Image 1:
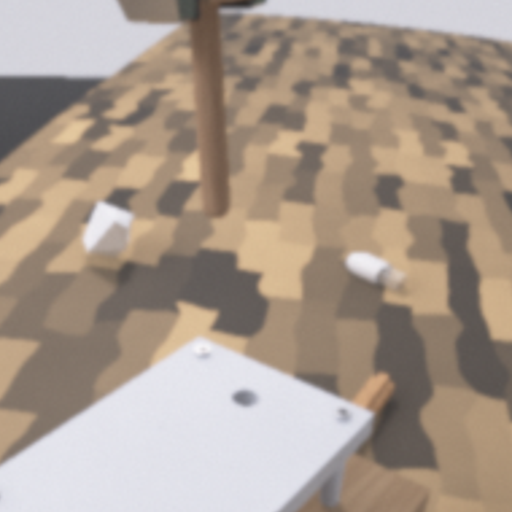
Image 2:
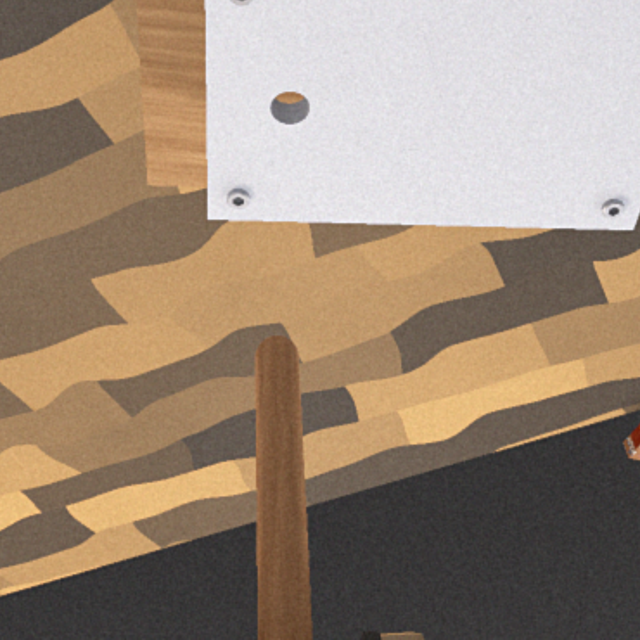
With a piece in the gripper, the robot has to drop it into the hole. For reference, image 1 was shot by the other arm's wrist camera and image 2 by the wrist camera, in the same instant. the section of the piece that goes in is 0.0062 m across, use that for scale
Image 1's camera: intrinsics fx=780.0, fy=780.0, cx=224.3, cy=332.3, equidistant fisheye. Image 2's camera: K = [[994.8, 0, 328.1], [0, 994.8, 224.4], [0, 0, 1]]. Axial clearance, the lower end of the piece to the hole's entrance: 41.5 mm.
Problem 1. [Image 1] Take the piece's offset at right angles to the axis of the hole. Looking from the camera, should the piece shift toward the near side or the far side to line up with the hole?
Near side
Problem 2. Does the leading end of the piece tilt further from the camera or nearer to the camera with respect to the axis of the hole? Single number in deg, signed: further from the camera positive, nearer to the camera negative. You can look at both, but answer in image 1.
-2
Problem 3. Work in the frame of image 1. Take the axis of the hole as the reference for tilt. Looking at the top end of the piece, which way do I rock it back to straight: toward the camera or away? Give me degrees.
Toward the camera, 2°
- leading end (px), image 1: (217, 217)
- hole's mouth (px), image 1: (245, 398)
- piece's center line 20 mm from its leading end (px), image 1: (211, 127)
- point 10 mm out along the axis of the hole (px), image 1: (247, 362)
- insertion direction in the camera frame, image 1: [-0.03, 0.85, 0.53]
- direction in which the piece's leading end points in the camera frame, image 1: [0.05, 0.87, 0.50]
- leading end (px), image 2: (276, 340)
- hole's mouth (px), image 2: (290, 108)
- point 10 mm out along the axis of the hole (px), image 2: (291, 143)
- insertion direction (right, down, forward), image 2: [-0.04, -0.66, 0.75]
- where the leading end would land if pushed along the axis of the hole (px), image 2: (275, 162)
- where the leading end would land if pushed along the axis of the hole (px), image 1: (212, 376)
